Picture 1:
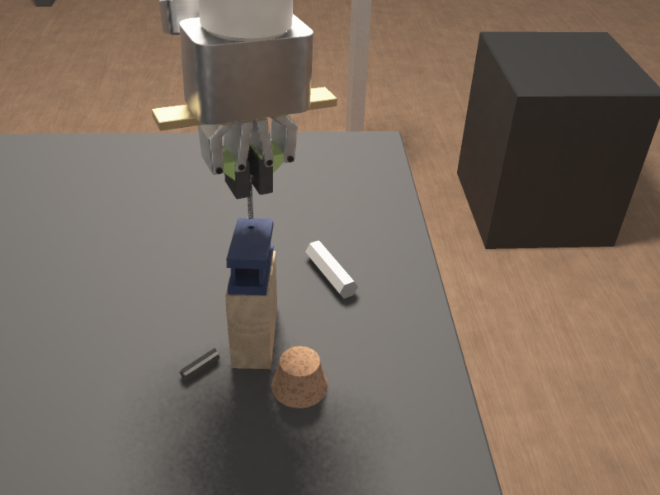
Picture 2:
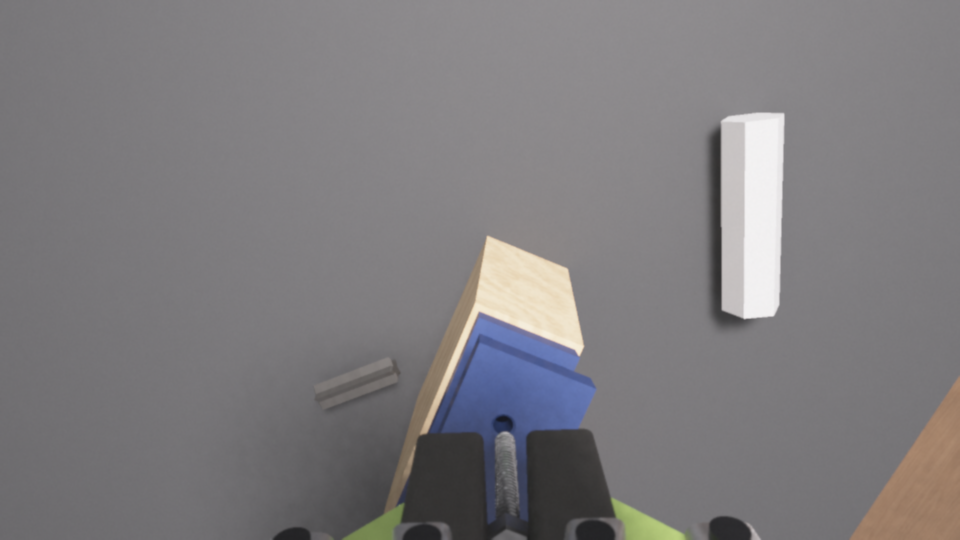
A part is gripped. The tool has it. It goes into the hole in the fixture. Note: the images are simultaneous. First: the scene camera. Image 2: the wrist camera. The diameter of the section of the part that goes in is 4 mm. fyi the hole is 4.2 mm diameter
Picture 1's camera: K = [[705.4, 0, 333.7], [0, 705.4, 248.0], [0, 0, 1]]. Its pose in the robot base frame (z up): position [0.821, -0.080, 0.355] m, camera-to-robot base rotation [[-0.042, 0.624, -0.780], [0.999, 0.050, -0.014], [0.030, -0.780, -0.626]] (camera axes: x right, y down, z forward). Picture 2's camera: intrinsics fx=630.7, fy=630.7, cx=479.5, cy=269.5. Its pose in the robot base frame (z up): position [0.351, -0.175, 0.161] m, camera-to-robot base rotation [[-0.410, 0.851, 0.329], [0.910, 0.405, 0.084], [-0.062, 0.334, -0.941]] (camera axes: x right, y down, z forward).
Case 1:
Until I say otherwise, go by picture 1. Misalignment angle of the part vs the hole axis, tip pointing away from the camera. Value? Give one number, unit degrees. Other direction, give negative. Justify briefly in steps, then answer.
If it were straight, the part would be seen about 64° from end-on
It's seen about 62° from end-on
Its tail end leans 64 - 62 = 2° toward the camera, so its tip points away from the camera
Answer: 2
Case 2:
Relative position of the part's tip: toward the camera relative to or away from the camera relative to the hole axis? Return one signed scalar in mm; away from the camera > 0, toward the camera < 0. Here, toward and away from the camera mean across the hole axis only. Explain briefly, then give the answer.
Picture 1: tip at (250, 218), hole at (251, 227)
Picture 2: tip at (504, 440), hole at (503, 426)
Let g be the gap along the axis, d the offset away from picture 1's camera, and s the offset to the right in picture 1
s ≈ 0.0 mm
In picture 1 it looks 6.3 mm out along the axis: 0.89 g + 0.45 d = 6.3
In picture 2 it looks 2.8 mm out along the axis: 0.4 g - 0.85 d + 0.34 s = 2.8
Solving: g = 7.1 mm, d = 0.0 mm
Answer: 0.0
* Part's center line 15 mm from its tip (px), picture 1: (250, 199)
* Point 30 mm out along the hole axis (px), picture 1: (250, 188)
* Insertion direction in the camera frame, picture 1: [-0.03, 0.88, 0.47]
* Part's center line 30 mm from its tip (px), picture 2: (508, 535)
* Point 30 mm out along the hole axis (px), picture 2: (511, 503)
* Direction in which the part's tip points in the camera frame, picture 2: [0.02, -0.21, 0.98]
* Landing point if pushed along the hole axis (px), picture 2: (503, 425)
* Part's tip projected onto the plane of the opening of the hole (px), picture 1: (251, 227)
